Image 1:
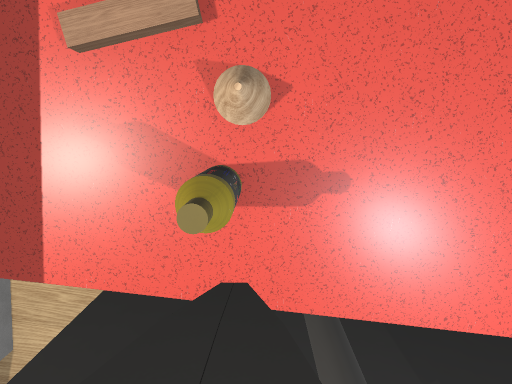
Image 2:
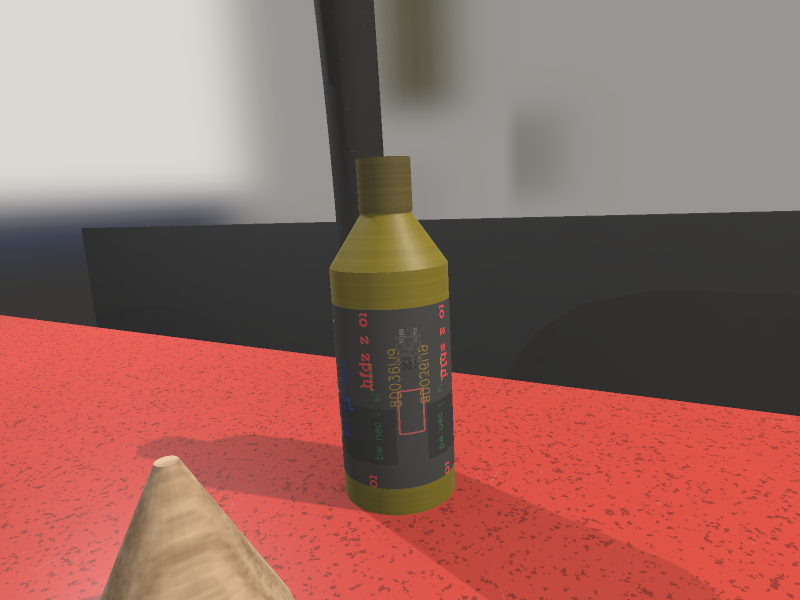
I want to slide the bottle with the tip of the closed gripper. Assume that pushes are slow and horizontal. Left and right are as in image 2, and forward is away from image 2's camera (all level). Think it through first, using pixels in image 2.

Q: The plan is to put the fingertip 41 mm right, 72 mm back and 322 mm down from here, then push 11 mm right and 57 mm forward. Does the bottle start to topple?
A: Center of mass: (393, 359)
Path: (373, 533) to (397, 470)
The push is 12 mm up, and the edge of the base is 31 mm past the center of mass.
Tipping takes table friction over about 2.6, and most tables have less.
Answer: No
